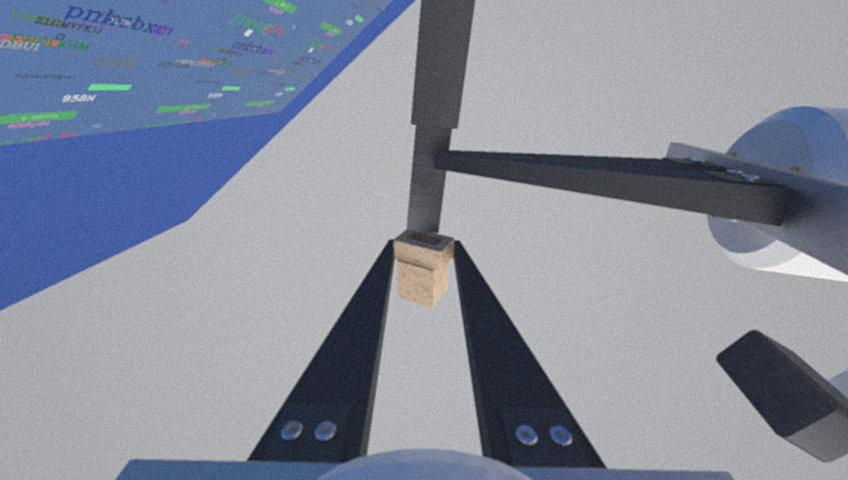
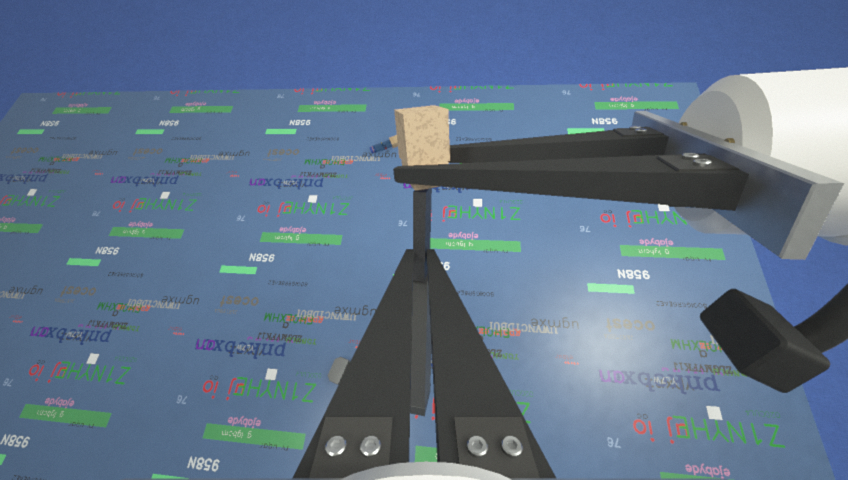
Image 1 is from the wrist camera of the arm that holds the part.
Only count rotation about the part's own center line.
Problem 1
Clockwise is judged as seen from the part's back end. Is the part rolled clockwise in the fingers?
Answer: no
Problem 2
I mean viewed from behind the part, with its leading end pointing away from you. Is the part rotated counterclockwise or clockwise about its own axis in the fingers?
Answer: counterclockwise
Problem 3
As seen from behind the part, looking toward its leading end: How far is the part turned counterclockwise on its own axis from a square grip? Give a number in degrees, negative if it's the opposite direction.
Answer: 27
